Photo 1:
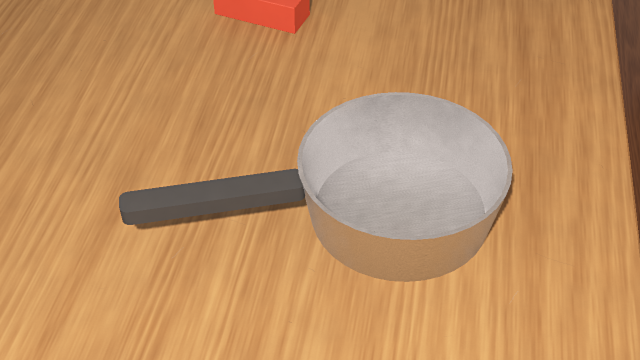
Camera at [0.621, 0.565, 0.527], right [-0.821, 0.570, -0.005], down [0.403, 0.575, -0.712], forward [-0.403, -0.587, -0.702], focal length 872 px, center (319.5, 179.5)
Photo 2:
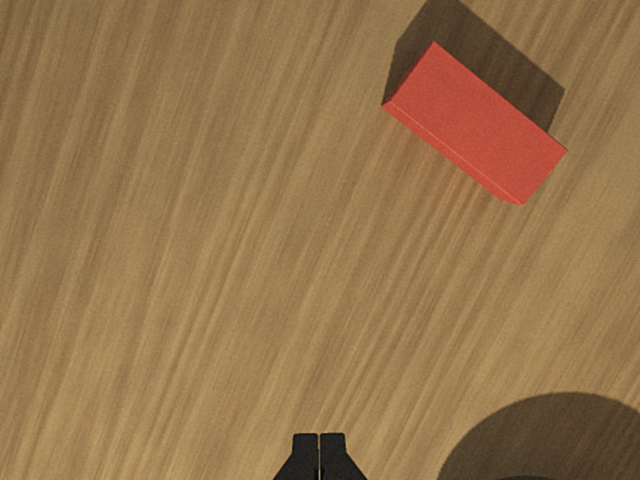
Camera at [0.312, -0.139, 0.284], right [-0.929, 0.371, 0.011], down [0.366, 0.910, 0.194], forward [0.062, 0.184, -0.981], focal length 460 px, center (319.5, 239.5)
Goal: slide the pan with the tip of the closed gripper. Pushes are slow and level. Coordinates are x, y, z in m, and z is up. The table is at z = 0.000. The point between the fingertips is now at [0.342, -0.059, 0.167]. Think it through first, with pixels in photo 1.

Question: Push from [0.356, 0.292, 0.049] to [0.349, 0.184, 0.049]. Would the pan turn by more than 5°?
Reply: Center of mass: [391, 195]
Path: [412, 291] to [331, 195]
Looking along the push, its line passes 0.056 m left of the center of mass.
Pushing on the left turns it clockwise.
Answer: Yes.
